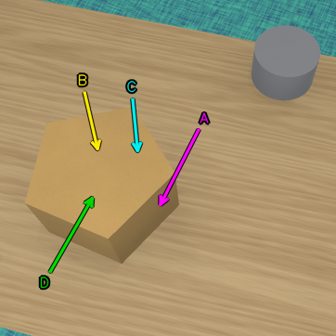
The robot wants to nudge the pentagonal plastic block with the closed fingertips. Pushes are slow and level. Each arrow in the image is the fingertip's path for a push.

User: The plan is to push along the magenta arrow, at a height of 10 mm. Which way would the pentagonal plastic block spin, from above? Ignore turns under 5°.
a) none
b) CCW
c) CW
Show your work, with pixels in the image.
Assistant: The push goes from [198, 129] to [160, 204].
In the image, it goes mostly down.
The center of mass is at [105, 184]. Projected to the push's height, it's at [109, 192].
The push's line passes right of the center of mass.
Pushing down, right of the center of mass, turns it clockwise.
Answer: c
